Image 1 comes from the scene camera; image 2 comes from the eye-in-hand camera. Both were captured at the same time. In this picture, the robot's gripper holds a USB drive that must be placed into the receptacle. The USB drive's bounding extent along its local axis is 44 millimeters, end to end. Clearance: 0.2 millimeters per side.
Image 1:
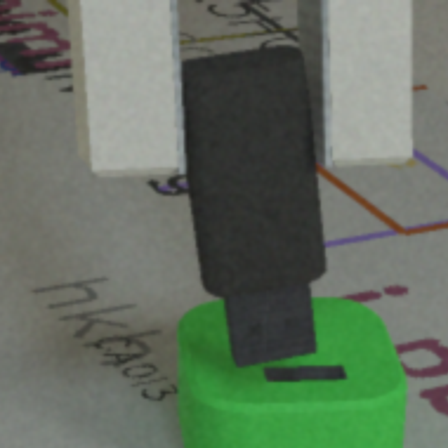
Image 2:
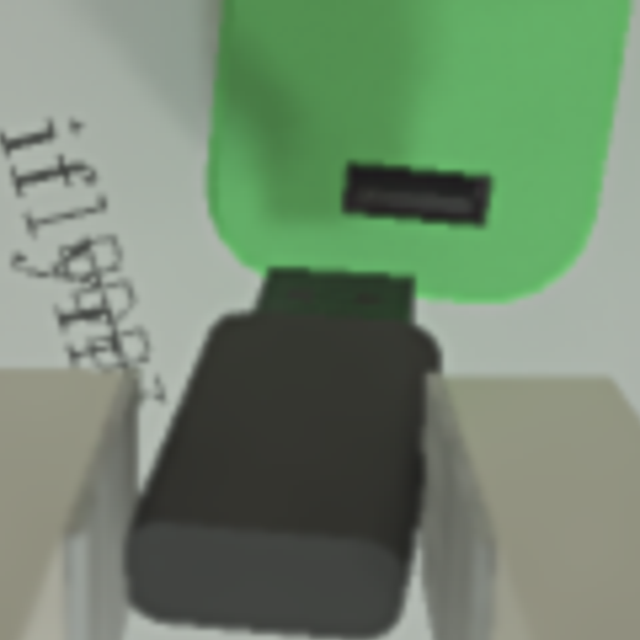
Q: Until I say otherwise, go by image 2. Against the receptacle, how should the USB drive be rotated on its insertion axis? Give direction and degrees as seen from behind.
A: Clockwise 5.1°
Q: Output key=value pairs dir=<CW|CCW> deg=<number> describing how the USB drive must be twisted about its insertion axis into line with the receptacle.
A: dir=CW deg=5.1
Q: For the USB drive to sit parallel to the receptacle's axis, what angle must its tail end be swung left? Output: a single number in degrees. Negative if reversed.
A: -7.5
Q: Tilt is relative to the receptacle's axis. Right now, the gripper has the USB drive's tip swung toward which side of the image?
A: Right
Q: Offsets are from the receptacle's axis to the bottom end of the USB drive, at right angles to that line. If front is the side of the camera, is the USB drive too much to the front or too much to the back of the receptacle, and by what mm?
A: Too much to the back, 5.1 mm.
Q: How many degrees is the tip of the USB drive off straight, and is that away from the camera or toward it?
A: 1.9°, away from the camera
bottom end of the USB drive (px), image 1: (274, 354)
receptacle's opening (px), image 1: (305, 373)
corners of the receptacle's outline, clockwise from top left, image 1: (262, 367), (343, 364), (348, 379), (266, 382)
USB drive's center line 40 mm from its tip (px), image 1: (241, 88)
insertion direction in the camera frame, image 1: [-0.08, 0.83, 0.55]
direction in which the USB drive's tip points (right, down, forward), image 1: [0.05, 0.81, 0.58]
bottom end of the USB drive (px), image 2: (341, 294)
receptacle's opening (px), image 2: (417, 194)
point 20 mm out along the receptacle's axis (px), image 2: (434, 295)
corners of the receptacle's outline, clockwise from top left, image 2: (346, 160), (494, 174), (486, 228), (339, 214)
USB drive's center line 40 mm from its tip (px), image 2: (270, 551)
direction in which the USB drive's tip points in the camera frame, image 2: [0.15, -0.32, 0.94]
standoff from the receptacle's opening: 6.8 mm
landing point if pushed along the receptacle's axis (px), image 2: (339, 260)
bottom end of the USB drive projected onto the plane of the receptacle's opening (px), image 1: (273, 395)
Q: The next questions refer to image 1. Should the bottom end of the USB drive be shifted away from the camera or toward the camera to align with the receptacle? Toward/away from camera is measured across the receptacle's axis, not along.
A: away
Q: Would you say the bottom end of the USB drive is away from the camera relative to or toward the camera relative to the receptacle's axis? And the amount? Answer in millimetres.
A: toward, 7.3 mm
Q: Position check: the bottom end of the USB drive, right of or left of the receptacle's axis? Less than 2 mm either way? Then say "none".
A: left
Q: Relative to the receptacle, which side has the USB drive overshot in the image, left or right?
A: Left
